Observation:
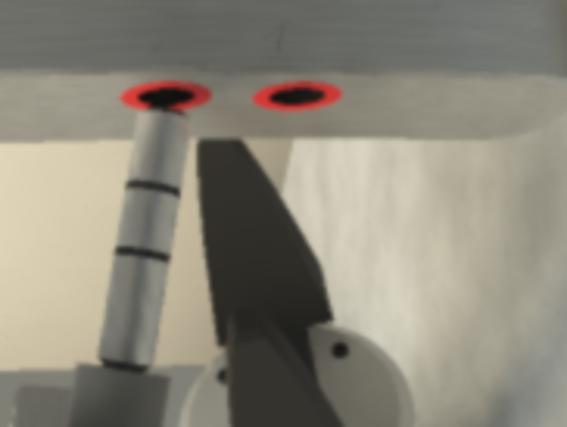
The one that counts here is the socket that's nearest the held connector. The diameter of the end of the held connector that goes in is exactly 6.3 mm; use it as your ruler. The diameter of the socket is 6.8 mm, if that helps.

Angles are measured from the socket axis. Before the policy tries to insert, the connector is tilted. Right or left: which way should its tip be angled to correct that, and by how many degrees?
Left, 11 degrees
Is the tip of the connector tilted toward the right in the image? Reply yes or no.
yes
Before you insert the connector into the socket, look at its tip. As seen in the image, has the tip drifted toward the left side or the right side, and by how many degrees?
The right side, 11 degrees
